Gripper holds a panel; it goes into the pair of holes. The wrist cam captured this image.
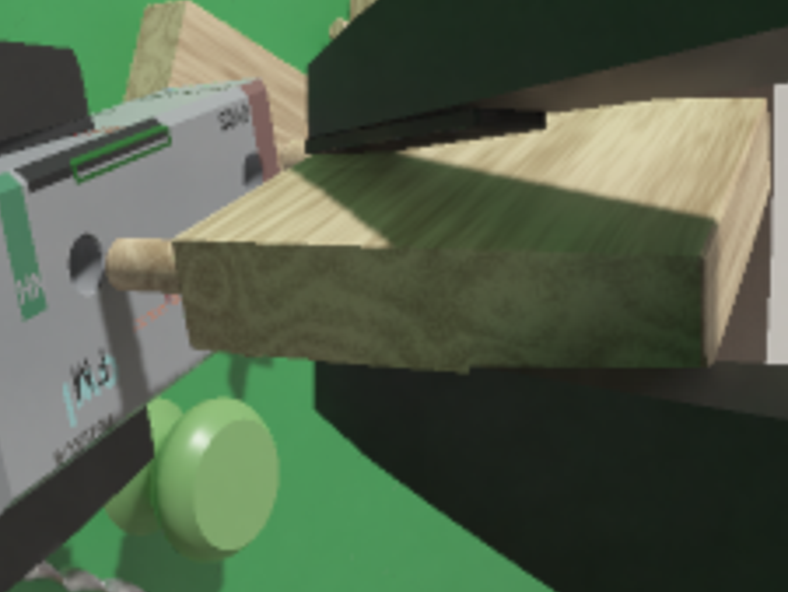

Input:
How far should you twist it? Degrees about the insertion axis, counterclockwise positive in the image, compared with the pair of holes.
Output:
-3
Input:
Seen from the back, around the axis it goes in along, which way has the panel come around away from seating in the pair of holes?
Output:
Counterclockwise
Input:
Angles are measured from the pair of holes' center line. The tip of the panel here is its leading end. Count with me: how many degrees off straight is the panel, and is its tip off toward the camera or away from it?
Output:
3 degrees, away from the camera.
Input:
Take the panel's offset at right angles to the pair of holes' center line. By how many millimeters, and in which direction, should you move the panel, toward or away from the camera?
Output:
3.1 mm toward the camera
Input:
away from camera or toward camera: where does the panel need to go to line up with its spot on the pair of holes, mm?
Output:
toward camera, 3.1 mm
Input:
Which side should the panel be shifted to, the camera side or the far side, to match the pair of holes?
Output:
The camera side, 3.1 mm.
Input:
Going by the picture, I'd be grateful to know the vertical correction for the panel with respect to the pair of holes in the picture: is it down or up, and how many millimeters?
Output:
Down, 0.8 mm
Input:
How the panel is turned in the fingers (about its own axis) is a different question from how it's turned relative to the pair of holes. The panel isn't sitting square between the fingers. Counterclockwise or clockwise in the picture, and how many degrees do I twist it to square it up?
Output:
Clockwise, 19°
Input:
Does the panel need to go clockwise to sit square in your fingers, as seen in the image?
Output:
Yes
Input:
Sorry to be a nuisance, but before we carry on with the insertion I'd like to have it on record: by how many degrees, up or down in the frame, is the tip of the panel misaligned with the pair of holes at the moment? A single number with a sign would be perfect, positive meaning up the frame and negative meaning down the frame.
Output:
+3°
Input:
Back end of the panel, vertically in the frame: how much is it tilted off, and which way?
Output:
3°, down
